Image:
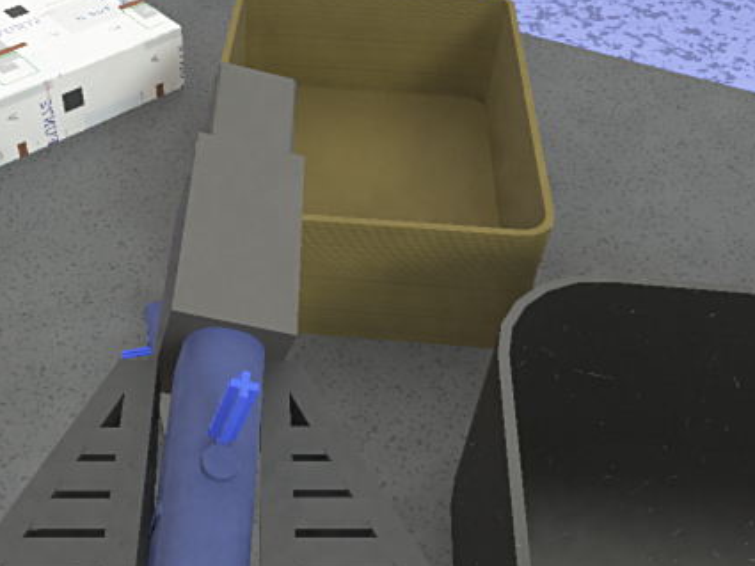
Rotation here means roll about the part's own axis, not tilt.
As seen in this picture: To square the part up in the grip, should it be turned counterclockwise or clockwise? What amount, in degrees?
14 deg counterclockwise
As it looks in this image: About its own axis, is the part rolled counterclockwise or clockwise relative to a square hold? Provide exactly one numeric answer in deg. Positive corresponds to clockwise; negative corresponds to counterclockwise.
14
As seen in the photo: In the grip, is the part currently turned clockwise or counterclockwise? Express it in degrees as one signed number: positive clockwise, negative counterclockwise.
14
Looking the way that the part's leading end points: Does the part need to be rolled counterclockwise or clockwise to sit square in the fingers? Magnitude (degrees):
14 deg counterclockwise
